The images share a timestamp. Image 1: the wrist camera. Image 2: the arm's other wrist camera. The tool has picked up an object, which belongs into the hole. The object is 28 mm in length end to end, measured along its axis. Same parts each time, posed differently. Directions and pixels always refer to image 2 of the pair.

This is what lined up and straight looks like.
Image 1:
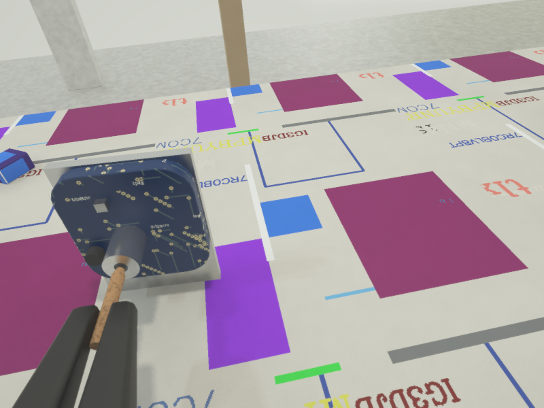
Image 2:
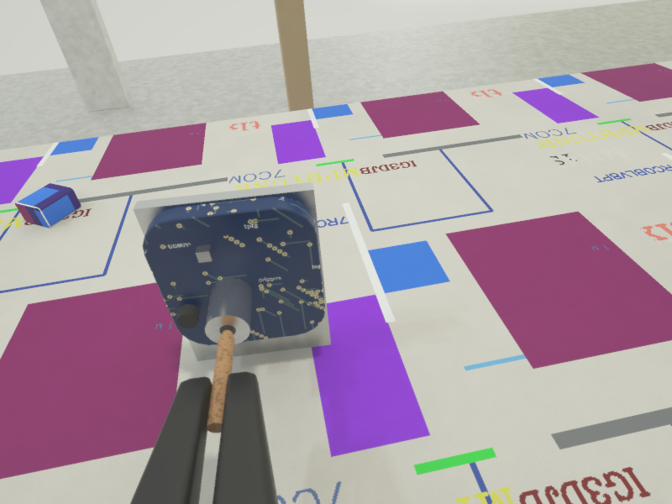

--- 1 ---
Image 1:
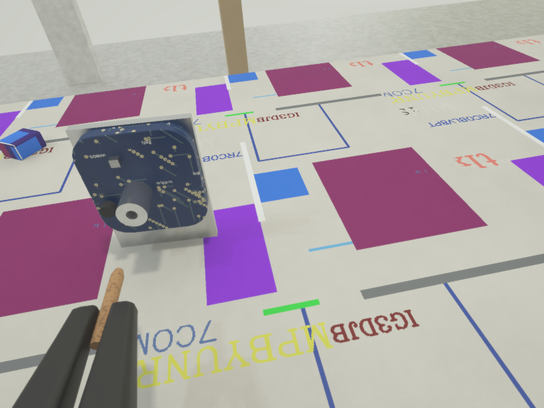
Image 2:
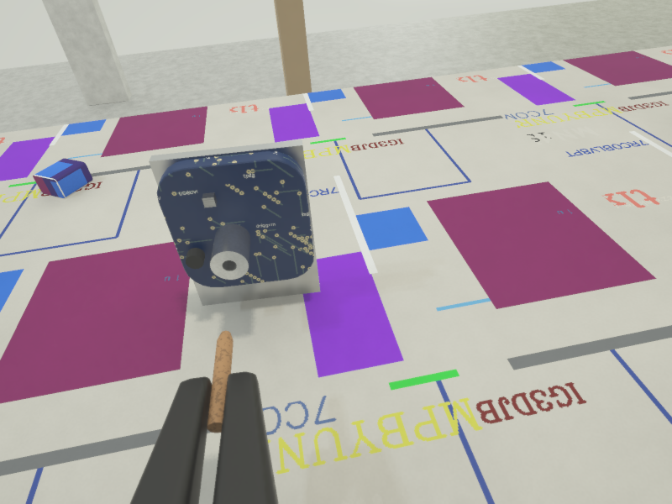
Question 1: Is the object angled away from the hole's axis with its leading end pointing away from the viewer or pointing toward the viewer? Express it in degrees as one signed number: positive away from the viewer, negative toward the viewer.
+1
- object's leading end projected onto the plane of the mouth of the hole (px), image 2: (233, 265)
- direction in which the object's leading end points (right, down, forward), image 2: [-0.13, -0.61, 0.78]

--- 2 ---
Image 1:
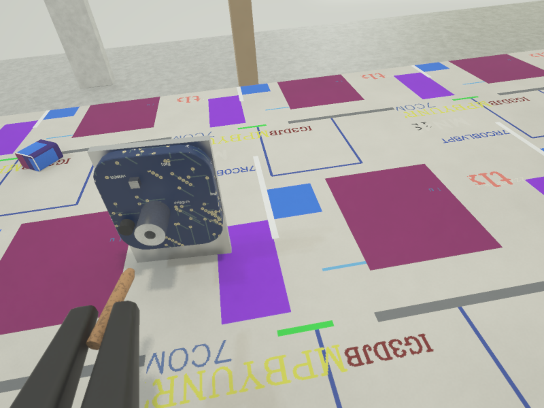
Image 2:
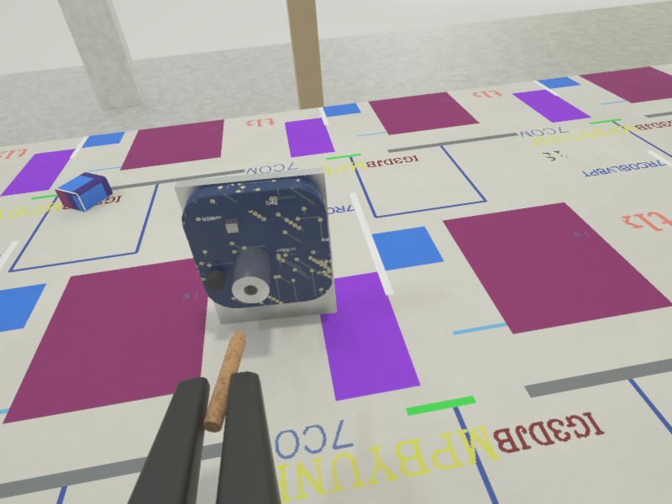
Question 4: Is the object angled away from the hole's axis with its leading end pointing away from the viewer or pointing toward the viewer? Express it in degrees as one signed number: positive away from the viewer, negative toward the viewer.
0
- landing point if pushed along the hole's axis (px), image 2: (247, 273)
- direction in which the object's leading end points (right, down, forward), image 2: [0.05, -0.60, 0.80]
